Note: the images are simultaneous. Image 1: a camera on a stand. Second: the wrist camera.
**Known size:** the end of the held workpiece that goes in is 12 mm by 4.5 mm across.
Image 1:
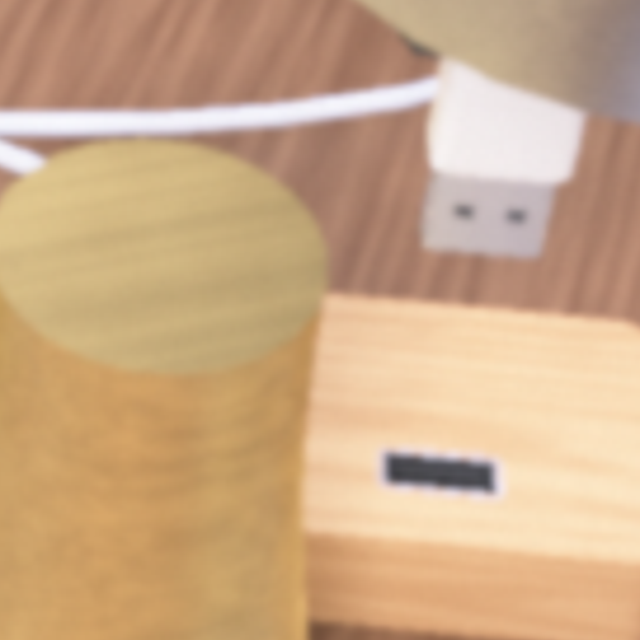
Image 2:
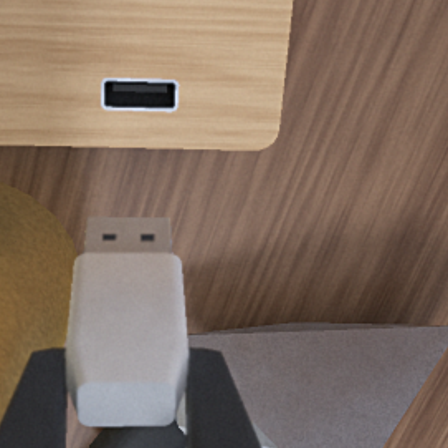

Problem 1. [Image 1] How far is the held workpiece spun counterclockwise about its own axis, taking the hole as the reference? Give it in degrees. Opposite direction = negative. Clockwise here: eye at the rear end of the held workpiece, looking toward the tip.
0.7
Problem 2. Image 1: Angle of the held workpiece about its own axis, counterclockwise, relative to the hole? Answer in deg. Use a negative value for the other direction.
0.7
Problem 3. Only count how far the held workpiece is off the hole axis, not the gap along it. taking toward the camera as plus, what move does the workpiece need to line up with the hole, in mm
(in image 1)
-4 mm
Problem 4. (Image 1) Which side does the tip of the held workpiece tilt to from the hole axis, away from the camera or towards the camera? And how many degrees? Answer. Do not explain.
towards, 0.5 deg
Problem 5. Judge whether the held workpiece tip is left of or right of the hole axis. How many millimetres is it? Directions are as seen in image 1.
left, 1 mm
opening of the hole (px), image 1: [440, 473]
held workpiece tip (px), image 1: [480, 239]
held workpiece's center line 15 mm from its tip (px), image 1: [503, 130]
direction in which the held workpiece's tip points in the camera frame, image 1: [-0.07, 0.74, 0.67]
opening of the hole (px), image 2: [139, 94]
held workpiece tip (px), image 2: [128, 229]
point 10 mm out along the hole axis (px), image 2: [140, 119]
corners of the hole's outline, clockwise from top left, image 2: [104, 80], [176, 82], [174, 108], [104, 107]
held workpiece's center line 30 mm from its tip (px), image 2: [127, 365]
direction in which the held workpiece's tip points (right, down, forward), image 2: [-0.06, -0.48, 0.87]
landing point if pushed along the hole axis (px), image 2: [129, 112]
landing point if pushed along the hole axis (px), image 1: [424, 495]
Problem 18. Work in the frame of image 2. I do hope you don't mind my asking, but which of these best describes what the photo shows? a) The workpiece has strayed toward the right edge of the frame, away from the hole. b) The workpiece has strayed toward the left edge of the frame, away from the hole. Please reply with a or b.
b
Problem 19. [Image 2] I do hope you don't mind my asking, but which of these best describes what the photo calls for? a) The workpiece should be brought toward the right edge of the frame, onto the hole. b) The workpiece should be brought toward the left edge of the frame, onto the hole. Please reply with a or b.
a
